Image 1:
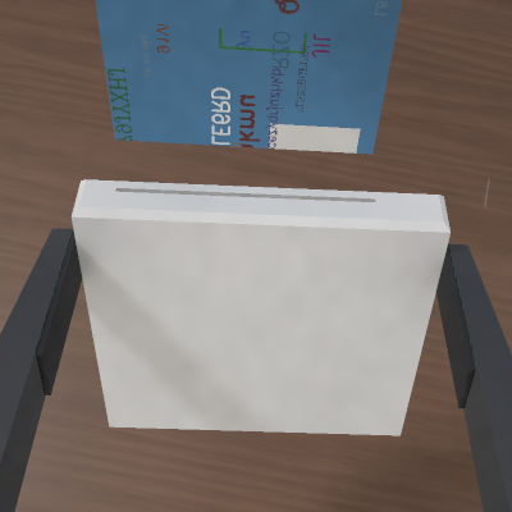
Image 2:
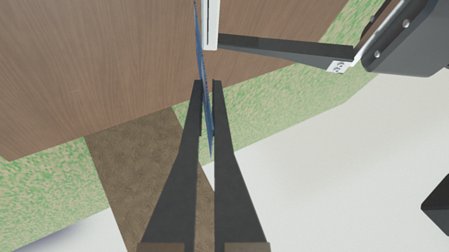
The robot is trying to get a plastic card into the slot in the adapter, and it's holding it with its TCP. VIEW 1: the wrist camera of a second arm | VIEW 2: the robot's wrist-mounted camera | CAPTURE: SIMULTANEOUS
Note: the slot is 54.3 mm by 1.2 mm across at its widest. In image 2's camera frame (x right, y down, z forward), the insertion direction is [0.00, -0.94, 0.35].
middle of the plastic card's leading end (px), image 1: (245, 146)
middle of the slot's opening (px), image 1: (246, 195)
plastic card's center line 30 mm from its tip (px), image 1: (248, 20)
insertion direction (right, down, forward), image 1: [-0.06, 0.65, 0.75]
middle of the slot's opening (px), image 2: (207, 21)
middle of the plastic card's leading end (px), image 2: (195, 28)
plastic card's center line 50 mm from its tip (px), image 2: (204, 92)
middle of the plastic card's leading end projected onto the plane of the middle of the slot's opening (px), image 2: (195, 21)
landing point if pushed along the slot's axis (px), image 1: (244, 170)

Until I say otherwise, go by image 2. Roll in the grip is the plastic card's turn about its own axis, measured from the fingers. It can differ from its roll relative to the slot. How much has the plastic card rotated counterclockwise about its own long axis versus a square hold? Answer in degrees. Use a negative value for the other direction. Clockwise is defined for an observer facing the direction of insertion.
0.1

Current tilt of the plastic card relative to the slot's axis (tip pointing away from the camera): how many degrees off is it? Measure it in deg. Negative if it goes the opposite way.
1.0

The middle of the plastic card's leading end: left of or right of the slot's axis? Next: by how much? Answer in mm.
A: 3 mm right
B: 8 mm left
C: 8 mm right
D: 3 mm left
B

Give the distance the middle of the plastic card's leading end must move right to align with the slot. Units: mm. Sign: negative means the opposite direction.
8

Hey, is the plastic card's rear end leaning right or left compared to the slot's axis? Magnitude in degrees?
right, 8.2°

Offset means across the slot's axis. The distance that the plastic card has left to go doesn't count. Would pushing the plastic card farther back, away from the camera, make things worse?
Yes

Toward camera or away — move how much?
1 mm toward the camera.

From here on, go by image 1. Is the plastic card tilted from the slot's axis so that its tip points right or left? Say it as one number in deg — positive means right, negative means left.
-0.5
